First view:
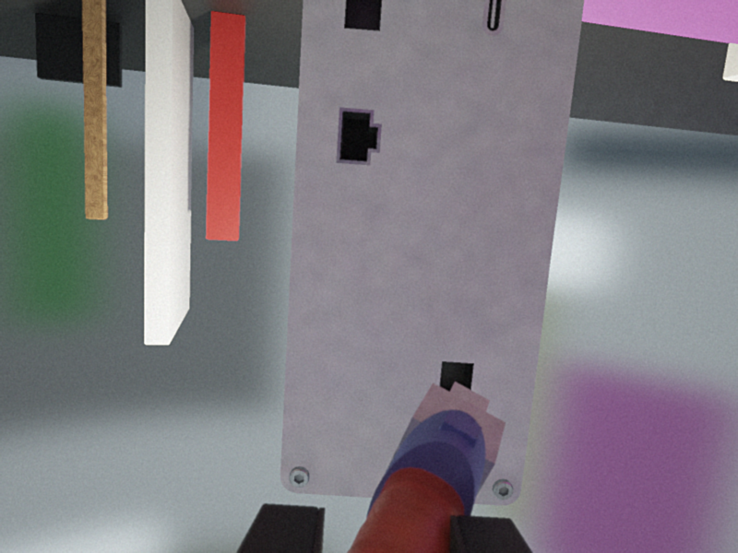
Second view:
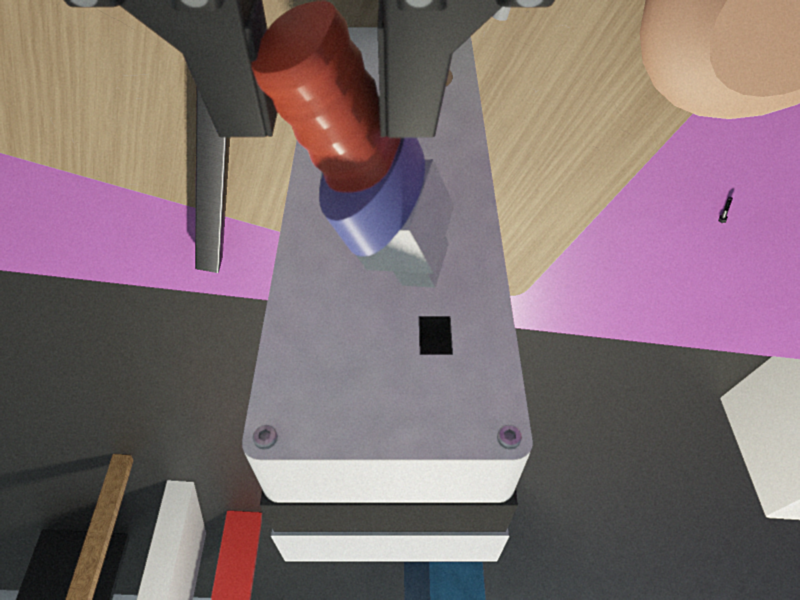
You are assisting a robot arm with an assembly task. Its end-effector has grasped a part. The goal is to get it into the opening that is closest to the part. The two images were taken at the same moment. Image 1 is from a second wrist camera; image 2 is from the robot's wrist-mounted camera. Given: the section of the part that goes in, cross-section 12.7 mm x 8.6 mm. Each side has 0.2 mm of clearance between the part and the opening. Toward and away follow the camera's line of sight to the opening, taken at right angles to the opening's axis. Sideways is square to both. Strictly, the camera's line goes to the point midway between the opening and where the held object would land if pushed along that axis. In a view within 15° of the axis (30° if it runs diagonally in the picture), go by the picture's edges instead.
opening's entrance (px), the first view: x=455, y=384
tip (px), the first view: x=461, y=411
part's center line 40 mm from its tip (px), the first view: x=412, y=524
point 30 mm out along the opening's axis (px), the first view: x=478, y=434
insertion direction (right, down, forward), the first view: [-0.01, -0.17, 0.99]
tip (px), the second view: x=426, y=265
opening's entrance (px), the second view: x=435, y=335
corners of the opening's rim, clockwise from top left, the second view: x=418, y=315, x=450, y=315, x=453, y=355, x=419, y=355
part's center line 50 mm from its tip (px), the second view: x=333, y=106
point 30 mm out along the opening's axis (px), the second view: x=441, y=260
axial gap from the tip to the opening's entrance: 25.0 mm
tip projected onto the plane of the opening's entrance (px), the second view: x=423, y=326
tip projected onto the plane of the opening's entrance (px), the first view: x=445, y=374

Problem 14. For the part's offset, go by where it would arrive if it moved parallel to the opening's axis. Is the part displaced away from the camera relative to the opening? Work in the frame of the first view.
No

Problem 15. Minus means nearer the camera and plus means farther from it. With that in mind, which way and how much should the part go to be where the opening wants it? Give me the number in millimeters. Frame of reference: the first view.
+4.1 mm

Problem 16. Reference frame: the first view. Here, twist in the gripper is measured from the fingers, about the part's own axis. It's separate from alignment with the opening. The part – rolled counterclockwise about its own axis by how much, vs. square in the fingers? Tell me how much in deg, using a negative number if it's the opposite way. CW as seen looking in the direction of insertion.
-18

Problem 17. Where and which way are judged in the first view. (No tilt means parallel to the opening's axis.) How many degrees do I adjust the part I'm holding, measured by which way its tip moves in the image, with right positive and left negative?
-21°

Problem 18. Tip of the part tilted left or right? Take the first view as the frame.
Right

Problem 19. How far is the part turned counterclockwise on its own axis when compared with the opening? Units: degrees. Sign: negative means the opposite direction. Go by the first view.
-19
